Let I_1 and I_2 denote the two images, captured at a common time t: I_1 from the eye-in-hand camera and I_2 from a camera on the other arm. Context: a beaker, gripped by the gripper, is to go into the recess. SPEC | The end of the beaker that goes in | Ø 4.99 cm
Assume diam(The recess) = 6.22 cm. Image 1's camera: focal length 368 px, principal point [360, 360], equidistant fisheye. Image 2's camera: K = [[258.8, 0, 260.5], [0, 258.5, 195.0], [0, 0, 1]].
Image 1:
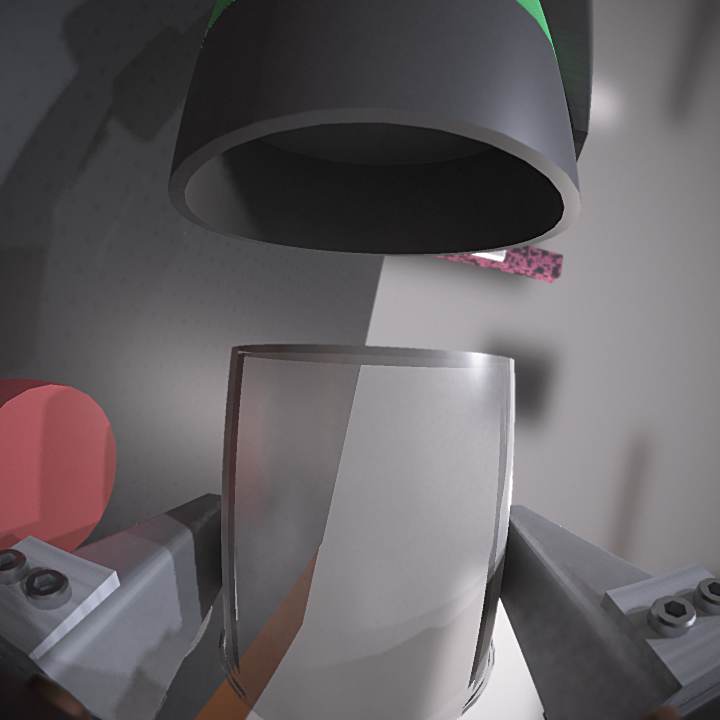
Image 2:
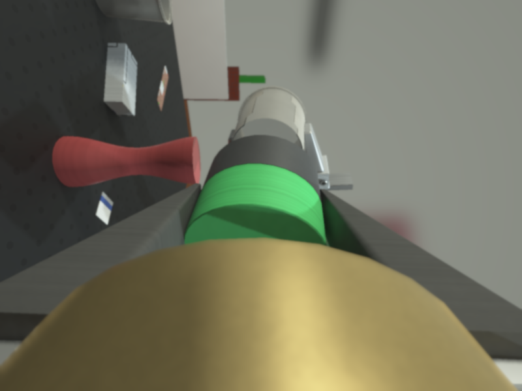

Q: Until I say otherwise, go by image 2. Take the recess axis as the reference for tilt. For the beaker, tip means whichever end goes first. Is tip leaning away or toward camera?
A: toward
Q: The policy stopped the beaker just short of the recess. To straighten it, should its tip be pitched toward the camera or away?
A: Its tip should be pitched away from the camera.
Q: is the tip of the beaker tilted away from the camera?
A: no
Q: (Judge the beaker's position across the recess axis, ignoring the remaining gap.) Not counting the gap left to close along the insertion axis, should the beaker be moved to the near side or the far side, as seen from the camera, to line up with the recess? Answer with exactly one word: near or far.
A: far
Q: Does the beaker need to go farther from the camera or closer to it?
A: Farther from the camera, by 5.1 mm.
